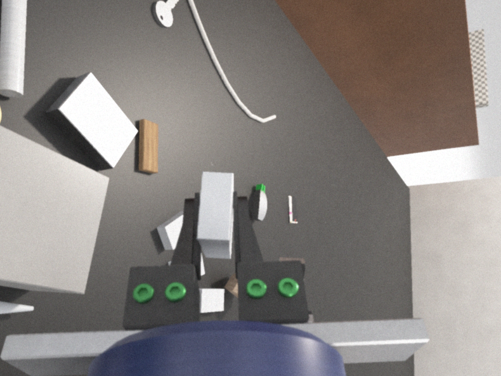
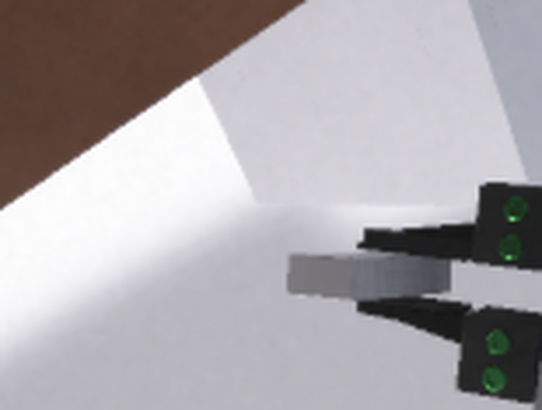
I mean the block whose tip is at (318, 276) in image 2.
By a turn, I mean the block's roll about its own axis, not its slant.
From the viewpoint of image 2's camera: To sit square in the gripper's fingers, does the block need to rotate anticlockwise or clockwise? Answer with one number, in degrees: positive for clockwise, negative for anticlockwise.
5

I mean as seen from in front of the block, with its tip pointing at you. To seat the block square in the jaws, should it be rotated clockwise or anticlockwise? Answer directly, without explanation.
clockwise
